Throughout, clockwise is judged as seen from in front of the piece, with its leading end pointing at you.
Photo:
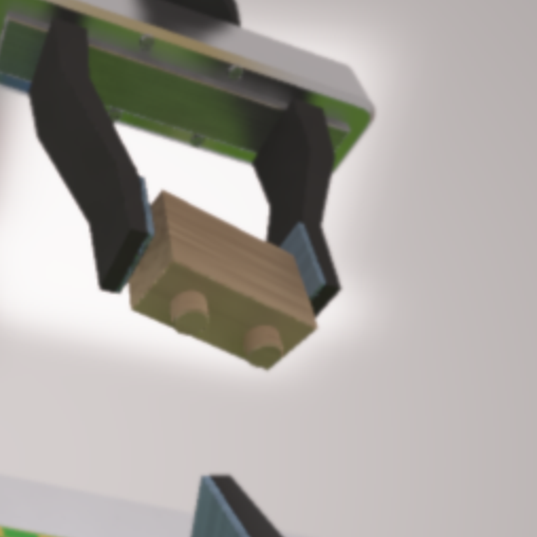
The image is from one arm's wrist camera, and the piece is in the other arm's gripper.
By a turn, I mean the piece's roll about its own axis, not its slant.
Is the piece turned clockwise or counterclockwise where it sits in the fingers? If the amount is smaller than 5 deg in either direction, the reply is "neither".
clockwise
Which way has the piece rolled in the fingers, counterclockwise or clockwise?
clockwise
